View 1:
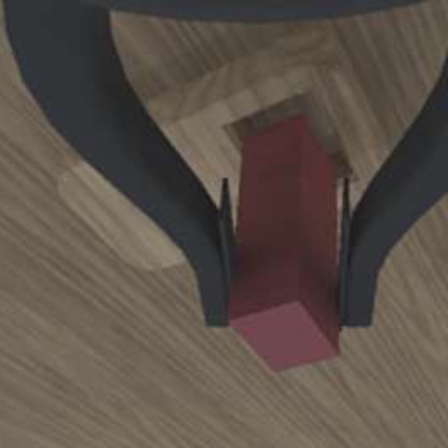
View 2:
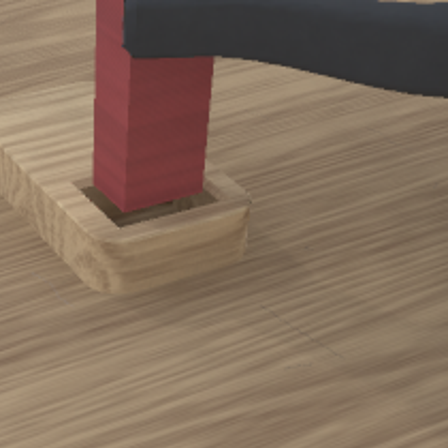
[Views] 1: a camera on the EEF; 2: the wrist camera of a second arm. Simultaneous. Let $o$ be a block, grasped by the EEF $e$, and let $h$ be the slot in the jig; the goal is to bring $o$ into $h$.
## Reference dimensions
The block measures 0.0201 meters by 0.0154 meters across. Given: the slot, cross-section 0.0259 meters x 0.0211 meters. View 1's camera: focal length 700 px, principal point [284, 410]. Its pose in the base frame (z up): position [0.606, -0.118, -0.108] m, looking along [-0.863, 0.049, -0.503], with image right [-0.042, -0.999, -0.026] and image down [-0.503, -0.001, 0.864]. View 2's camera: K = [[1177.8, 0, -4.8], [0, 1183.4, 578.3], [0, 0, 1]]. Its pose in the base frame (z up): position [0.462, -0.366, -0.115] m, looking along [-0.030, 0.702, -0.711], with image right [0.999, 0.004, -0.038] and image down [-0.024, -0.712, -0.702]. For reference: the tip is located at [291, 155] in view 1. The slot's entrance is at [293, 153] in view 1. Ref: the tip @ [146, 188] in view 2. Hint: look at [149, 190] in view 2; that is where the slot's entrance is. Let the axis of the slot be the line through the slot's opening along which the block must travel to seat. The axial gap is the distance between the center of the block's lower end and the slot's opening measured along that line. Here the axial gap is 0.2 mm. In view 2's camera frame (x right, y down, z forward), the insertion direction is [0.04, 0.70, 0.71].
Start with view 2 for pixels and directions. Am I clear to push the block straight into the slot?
Yes. It's lined up and straight, so slide it straight in.

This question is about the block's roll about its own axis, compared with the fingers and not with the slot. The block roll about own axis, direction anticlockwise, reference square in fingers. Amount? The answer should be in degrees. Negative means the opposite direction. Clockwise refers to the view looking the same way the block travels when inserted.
+25

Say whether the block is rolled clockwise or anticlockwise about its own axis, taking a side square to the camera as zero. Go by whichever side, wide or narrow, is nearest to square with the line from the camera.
Anticlockwise
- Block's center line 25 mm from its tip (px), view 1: [288, 232]
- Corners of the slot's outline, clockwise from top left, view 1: [228, 128], [311, 93], [354, 177], [278, 204]
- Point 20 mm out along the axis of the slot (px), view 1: [292, 213]
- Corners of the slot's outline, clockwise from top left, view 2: [78, 183], [175, 158], [222, 197], [121, 223]
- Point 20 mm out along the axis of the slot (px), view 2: [154, 103]
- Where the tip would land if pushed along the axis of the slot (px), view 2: [146, 188]
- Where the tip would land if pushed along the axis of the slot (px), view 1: [291, 155]
